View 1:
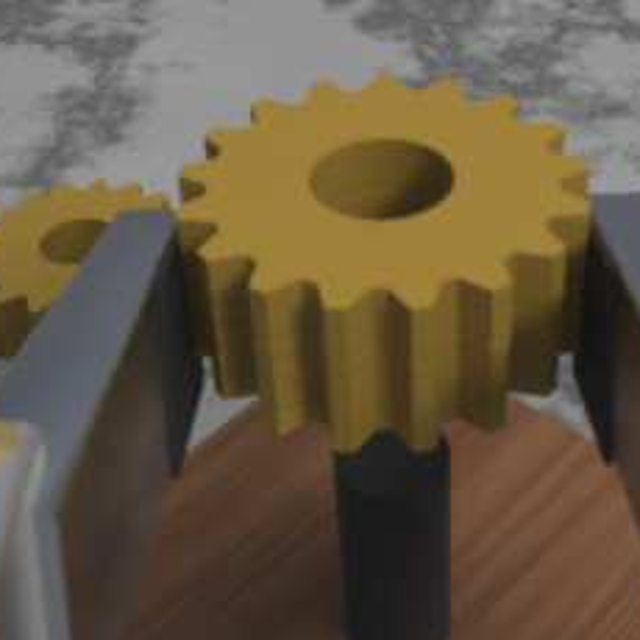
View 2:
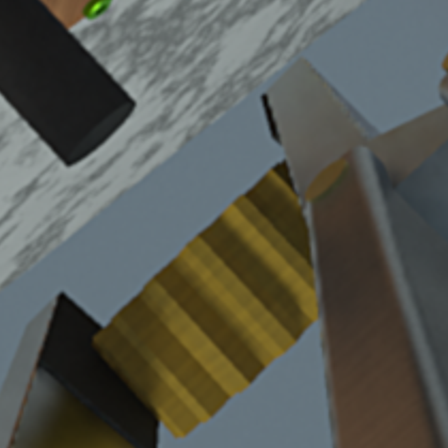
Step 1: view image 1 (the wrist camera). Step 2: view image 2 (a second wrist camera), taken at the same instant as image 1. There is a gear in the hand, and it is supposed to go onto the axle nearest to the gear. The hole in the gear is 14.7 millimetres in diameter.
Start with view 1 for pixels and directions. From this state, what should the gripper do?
It's lined up and straight, so push it straight on.
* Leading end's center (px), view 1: (386, 313)
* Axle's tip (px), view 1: (391, 453)
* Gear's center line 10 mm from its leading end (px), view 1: (384, 238)
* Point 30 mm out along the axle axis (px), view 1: (384, 246)
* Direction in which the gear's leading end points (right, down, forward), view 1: [0.04, 0.83, 0.55]
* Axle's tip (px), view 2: (101, 134)
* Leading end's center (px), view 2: (200, 241)
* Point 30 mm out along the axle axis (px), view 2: (244, 288)
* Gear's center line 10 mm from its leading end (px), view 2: (249, 294)
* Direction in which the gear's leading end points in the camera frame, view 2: [-0.68, -0.72, 0.12]
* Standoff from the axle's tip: 21 mm
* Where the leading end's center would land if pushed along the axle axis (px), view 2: (101, 134)
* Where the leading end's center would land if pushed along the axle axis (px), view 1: (391, 453)
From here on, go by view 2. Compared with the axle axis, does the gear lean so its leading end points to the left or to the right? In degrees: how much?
Right, 0.1°
